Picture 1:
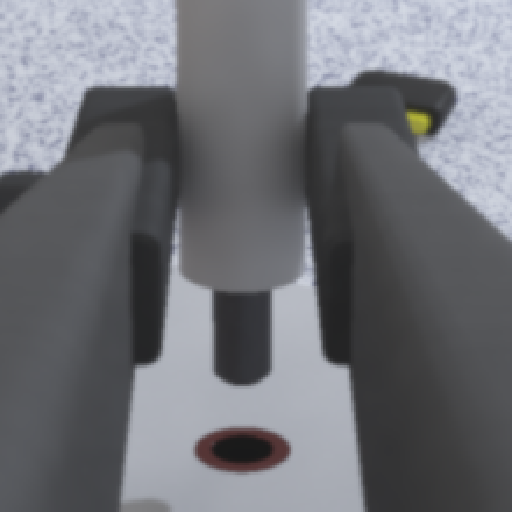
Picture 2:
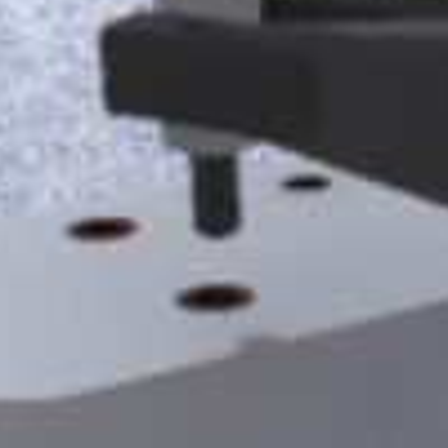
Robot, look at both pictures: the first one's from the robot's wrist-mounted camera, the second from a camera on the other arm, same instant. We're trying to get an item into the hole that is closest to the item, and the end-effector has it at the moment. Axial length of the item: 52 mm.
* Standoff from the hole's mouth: 7.9 mm
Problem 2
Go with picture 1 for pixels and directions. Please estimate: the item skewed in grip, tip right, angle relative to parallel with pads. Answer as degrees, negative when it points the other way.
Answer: 0
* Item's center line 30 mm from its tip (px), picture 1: [242, 66]
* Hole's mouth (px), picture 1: [242, 449]
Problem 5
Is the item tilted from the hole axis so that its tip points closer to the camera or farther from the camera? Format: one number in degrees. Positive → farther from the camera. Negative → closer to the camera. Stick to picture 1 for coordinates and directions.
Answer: 0
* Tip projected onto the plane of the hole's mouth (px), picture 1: [242, 453]
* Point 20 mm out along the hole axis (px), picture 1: [242, 252]
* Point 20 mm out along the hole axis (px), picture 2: [206, 129]
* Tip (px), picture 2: [217, 233]
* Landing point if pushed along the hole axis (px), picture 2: [221, 299]
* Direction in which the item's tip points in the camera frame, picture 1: [0.00, 0.95, 0.30]
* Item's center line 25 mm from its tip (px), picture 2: [206, 18]
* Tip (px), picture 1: [242, 377]
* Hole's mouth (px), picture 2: [214, 298]
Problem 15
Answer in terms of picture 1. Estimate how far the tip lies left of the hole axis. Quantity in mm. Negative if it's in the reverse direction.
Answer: 0.0
